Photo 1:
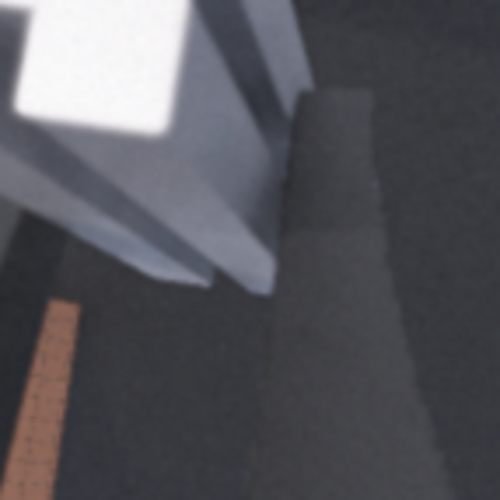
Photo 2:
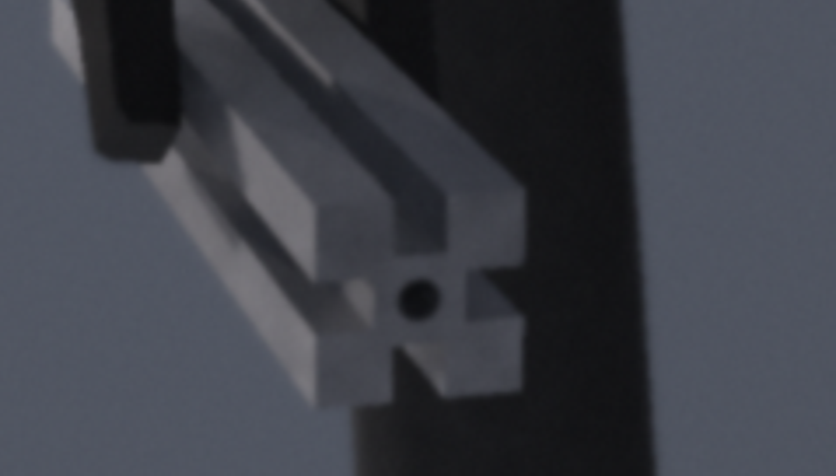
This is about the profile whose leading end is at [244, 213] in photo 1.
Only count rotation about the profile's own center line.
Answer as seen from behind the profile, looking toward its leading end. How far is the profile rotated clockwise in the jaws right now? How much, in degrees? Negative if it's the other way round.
8
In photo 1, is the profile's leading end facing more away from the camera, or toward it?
away
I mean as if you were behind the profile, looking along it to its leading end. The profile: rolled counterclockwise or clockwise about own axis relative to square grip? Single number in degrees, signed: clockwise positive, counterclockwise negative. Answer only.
8
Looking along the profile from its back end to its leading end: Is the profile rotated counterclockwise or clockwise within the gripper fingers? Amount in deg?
clockwise, 8°
